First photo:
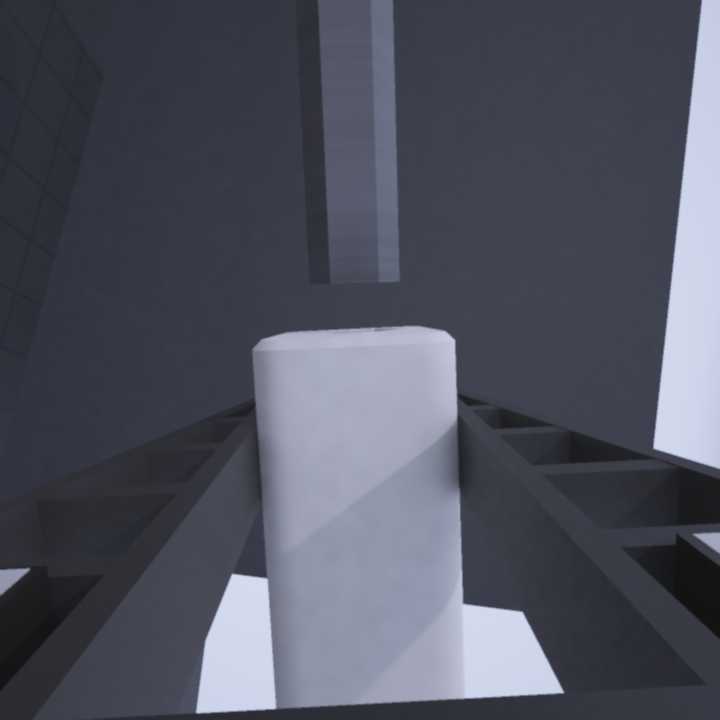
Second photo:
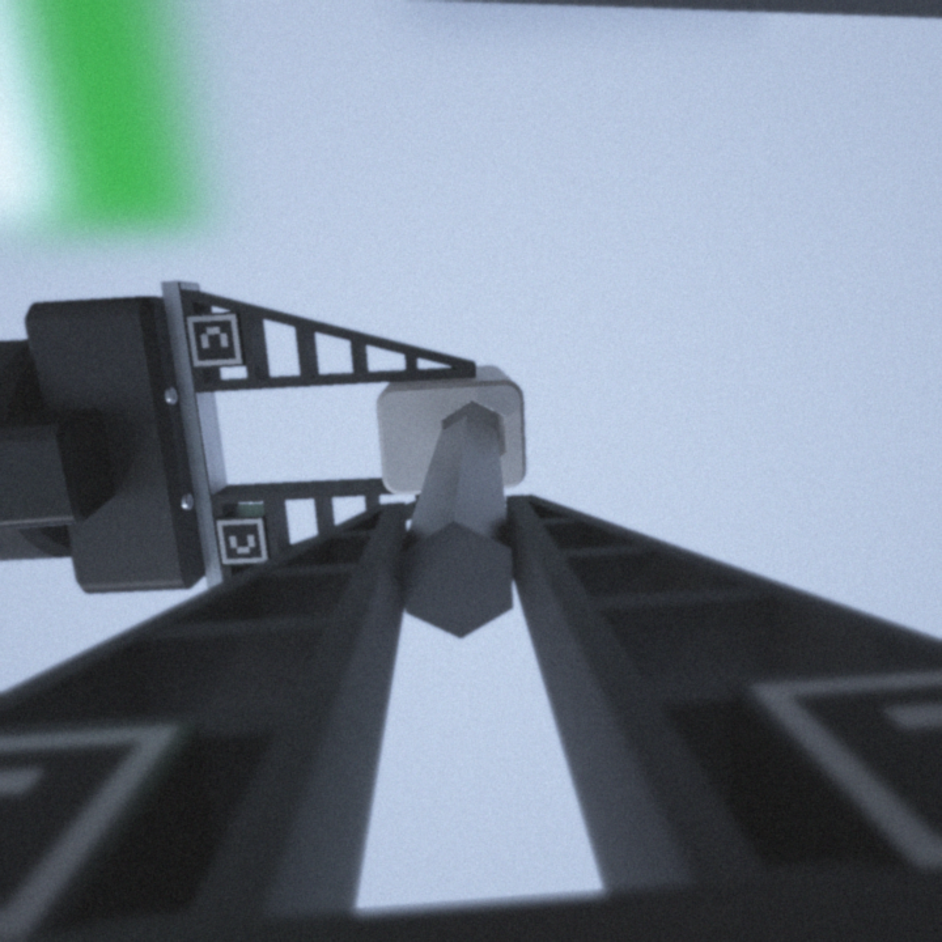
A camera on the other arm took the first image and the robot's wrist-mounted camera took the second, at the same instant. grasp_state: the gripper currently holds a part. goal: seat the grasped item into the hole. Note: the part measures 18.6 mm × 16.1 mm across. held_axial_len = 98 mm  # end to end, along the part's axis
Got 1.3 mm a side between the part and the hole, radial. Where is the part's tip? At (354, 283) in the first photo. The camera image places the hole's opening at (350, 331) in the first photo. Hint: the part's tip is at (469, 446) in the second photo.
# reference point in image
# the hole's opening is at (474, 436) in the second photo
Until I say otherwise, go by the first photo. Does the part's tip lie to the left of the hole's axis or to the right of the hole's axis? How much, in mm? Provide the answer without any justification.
right, 1.3 mm

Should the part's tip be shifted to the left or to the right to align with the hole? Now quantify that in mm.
left, 1.3 mm

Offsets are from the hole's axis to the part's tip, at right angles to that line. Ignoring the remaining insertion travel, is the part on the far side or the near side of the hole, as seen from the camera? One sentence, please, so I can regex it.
It is on the near side.

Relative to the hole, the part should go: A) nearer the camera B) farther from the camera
B

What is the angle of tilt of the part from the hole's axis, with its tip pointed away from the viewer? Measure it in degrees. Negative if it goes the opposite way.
3.1

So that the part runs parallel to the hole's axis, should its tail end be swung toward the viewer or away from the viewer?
away

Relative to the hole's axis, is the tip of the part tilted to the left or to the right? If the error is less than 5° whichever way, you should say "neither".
neither

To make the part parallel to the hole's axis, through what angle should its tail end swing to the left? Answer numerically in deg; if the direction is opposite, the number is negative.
0.6
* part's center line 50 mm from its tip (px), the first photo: (344, 20)
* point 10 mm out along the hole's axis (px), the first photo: (348, 283)
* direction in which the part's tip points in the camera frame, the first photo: [0.04, 0.99, 0.14]
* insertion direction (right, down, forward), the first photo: [0.05, 0.99, 0.09]
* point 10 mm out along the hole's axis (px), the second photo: (475, 442)
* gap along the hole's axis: 9.9 mm
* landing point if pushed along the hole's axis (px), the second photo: (468, 440)
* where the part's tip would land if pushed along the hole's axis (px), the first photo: (356, 331)

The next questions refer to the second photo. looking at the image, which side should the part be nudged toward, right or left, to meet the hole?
right

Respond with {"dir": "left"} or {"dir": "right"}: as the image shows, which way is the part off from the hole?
{"dir": "left"}
